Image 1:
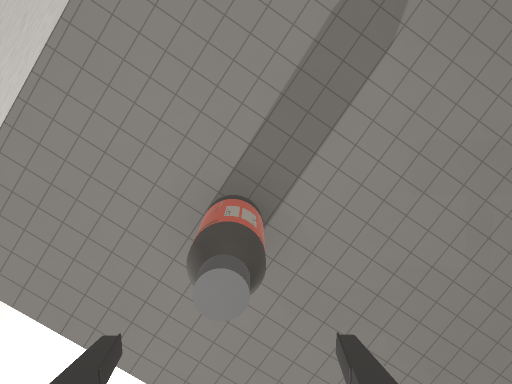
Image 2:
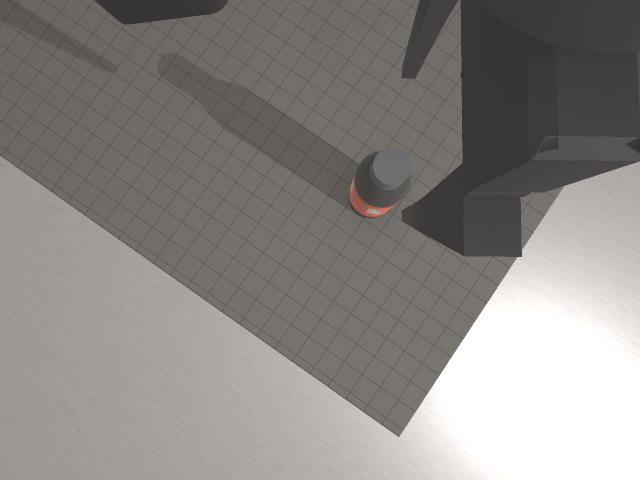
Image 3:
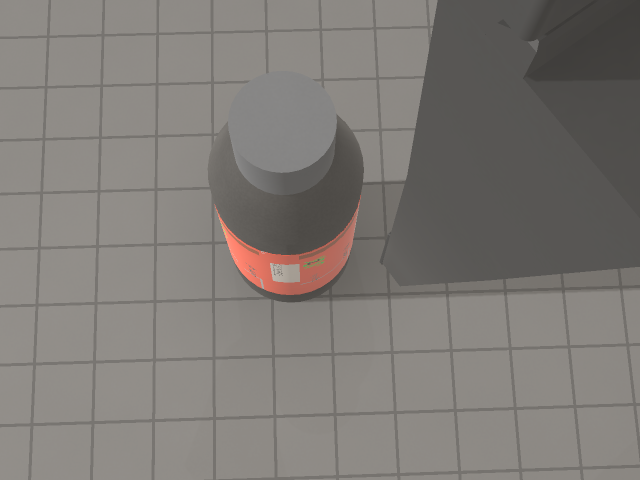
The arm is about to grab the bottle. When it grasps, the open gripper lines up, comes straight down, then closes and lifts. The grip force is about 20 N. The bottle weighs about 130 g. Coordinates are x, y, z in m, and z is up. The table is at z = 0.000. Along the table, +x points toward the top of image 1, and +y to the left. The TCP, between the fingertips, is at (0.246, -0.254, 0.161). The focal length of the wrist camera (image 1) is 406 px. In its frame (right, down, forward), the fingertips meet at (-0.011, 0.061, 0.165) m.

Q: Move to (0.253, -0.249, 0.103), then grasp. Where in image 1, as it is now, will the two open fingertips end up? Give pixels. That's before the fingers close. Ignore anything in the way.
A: (145, 272) and (305, 271)

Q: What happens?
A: It's held firmly, and lifts cleanly.
